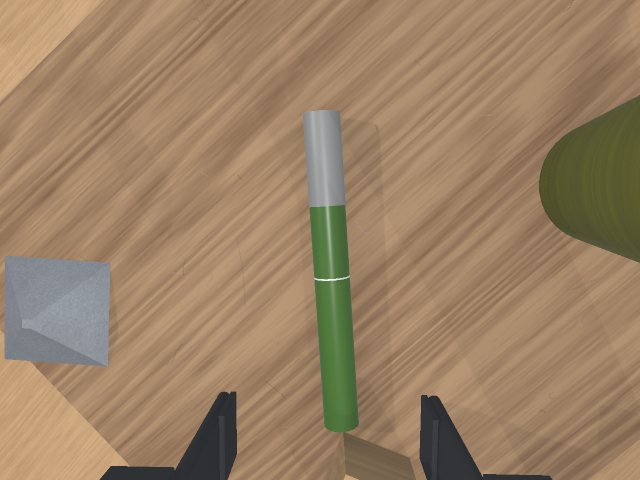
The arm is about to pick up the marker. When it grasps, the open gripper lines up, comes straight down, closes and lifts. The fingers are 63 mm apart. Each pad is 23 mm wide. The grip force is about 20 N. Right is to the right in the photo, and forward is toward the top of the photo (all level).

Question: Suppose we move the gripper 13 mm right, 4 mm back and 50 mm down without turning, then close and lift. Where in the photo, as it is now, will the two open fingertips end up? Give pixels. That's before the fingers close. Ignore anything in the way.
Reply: (287, 378) and (426, 380)

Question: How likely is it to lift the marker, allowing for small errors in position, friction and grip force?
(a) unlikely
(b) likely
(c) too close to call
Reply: c

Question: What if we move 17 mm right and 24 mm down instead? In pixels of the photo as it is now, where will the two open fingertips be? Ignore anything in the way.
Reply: (291, 394) and (450, 397)

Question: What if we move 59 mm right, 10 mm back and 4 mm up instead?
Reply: (409, 460) and (600, 464)
